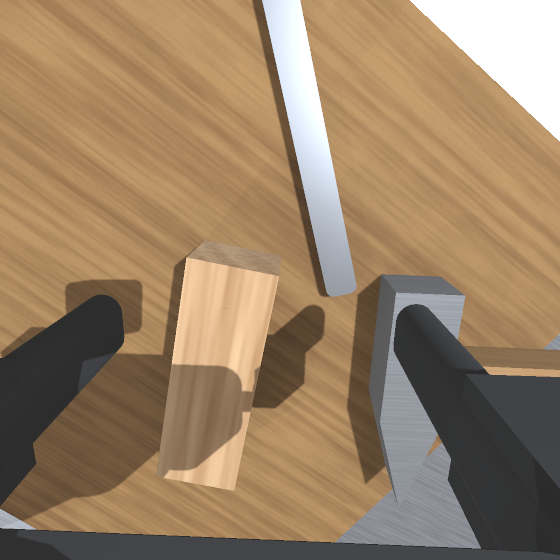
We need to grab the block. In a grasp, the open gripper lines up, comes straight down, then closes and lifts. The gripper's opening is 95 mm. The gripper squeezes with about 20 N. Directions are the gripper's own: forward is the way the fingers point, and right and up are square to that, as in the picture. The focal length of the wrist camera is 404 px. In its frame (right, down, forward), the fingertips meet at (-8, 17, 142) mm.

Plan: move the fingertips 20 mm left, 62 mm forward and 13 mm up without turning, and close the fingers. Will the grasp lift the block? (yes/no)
yes

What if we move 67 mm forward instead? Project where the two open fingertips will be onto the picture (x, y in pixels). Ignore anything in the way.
(176, 272) and (361, 278)

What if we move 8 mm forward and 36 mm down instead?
(140, 399) and (379, 408)

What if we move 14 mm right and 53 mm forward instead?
(198, 281) and (397, 287)

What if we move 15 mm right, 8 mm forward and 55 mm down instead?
(179, 440) and (412, 448)

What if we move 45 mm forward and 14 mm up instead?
(161, 255) and (372, 261)

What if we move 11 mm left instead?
(93, 321) and (361, 330)

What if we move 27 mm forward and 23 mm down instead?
(154, 346) and (372, 353)

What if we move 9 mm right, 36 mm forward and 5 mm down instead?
(177, 302) and (393, 309)
